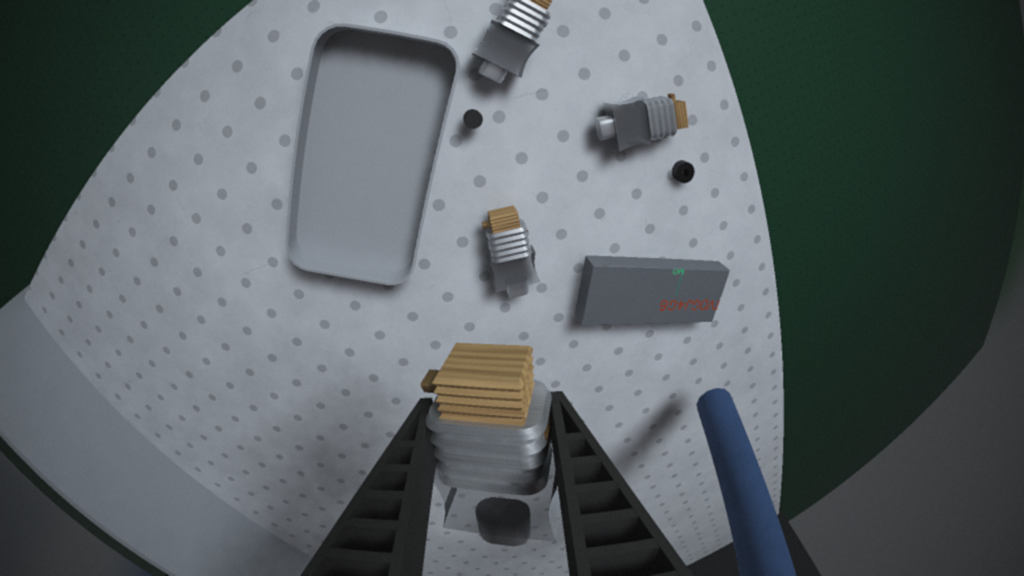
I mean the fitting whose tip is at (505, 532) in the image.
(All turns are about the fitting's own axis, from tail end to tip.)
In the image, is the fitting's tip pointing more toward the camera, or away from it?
away
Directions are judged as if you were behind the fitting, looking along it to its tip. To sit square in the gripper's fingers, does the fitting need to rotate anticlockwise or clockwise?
anticlockwise
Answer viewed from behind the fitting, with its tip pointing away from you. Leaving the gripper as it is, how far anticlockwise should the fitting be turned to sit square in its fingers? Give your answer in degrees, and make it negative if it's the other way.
11.8
